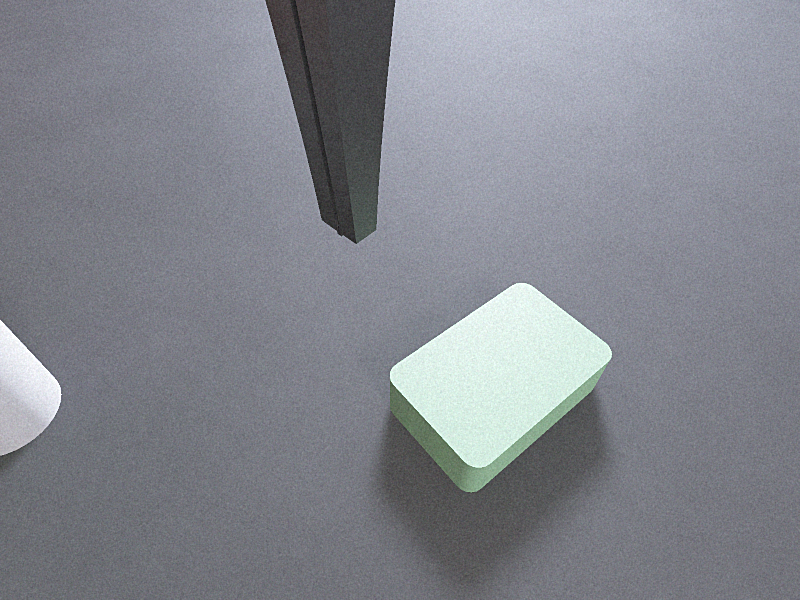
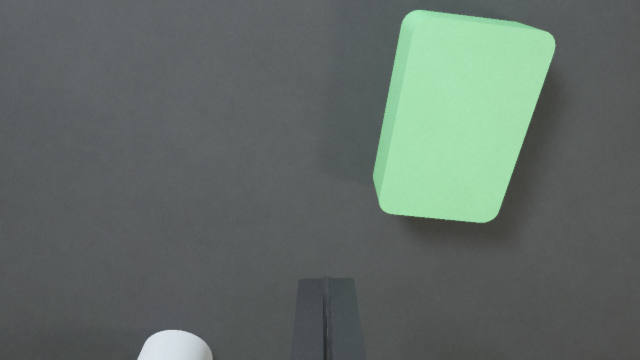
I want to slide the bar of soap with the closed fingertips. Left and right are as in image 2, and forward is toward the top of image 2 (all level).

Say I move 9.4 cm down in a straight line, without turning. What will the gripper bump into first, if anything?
The table
